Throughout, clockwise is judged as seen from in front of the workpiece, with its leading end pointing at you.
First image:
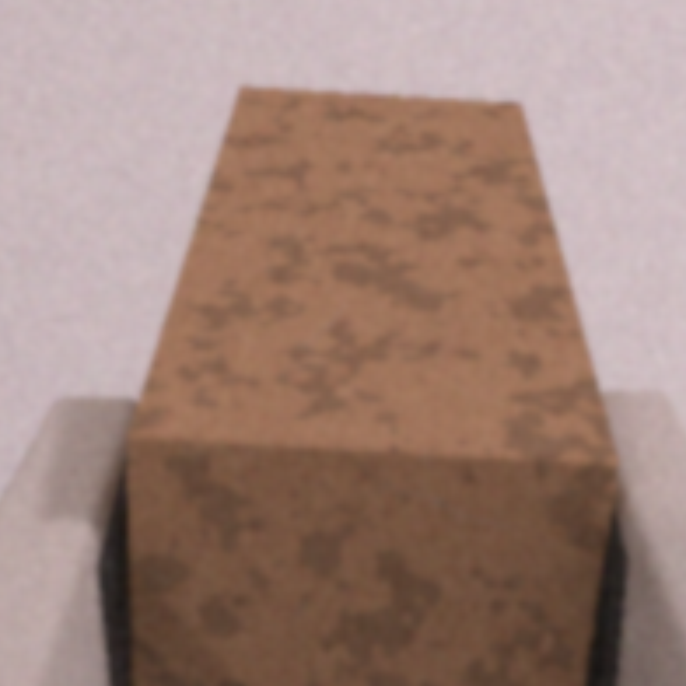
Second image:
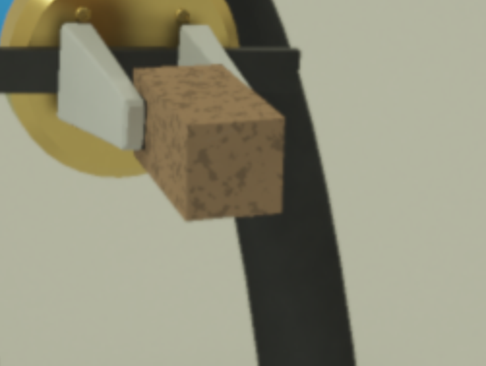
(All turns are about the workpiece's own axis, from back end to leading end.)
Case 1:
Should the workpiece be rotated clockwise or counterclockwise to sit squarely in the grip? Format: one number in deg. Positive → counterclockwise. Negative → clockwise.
-3.7
